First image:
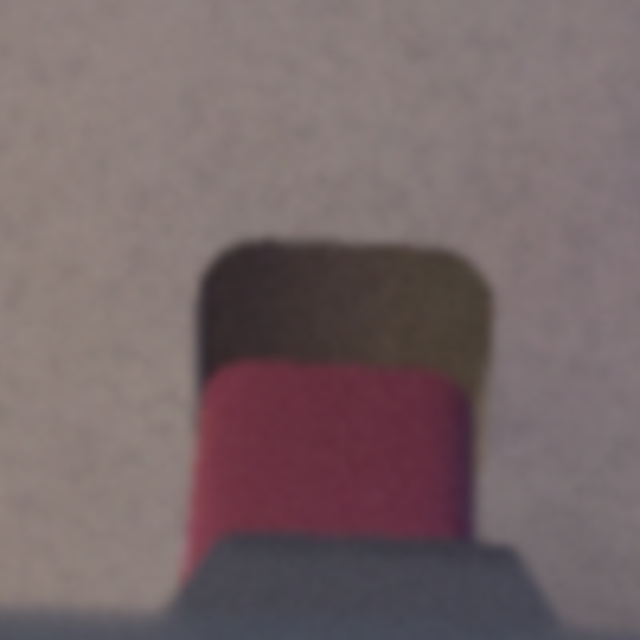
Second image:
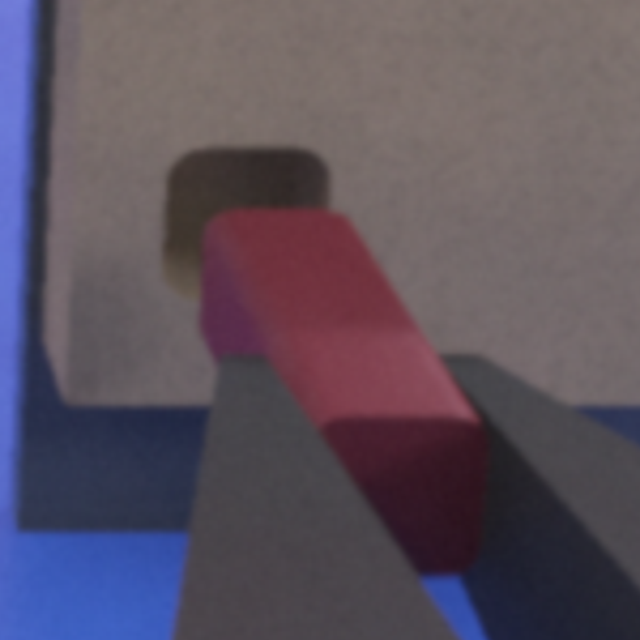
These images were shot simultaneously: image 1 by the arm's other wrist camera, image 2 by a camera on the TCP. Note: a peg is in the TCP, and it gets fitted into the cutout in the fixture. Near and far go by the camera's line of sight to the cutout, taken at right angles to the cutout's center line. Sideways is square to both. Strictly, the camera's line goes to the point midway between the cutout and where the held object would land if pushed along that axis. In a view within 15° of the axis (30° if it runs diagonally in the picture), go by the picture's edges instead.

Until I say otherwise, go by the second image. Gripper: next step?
It's lined up and straight, so slide it straight in.
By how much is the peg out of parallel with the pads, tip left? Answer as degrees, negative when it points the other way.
0
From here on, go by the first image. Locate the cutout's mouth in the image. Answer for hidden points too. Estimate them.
[343, 377]
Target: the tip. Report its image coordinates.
[335, 488]
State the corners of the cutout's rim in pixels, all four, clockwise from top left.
[197, 234], [498, 248], [482, 513], [194, 500]
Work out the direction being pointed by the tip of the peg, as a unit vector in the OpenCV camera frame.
[-0.01, -0.54, 0.84]
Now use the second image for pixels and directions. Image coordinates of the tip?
[276, 280]
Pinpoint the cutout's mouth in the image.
[246, 224]
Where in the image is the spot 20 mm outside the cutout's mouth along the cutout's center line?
[307, 338]
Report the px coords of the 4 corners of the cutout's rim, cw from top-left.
[168, 148], [333, 148], [322, 300], [159, 300]
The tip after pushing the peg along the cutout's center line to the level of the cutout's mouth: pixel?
[246, 224]
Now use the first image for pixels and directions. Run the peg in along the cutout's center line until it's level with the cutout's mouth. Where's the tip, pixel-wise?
[342, 376]
